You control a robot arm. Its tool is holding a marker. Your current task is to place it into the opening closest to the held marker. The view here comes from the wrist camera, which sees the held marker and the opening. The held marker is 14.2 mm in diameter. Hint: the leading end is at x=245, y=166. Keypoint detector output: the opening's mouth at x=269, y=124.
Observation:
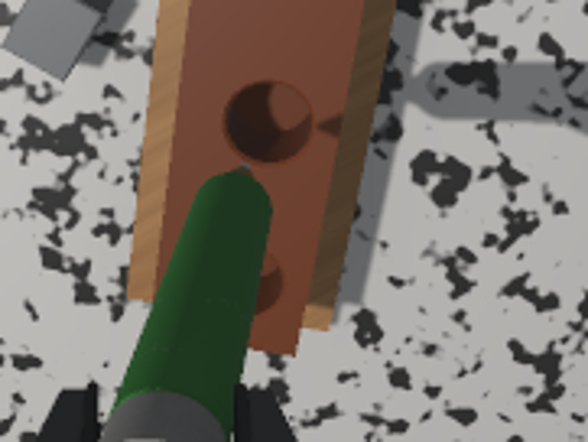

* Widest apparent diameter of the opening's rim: 86 px
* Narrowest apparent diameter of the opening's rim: 79 px
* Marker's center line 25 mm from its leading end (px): x=233, y=205
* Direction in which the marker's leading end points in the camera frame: [0.14, -0.45, 0.88]
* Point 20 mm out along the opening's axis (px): x=264, y=157
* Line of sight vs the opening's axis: 20 deg
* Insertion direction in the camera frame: [0.13, -0.54, 0.83]
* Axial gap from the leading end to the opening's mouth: 31.2 mm
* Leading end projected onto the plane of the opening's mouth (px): x=254, y=114
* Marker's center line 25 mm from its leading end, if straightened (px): x=235, y=218
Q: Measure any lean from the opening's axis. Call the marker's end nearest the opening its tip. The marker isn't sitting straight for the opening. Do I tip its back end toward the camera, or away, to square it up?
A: Away
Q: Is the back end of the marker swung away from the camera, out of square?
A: No
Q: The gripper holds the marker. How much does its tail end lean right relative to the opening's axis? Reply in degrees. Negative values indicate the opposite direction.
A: -2
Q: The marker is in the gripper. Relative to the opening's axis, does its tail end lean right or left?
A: Left
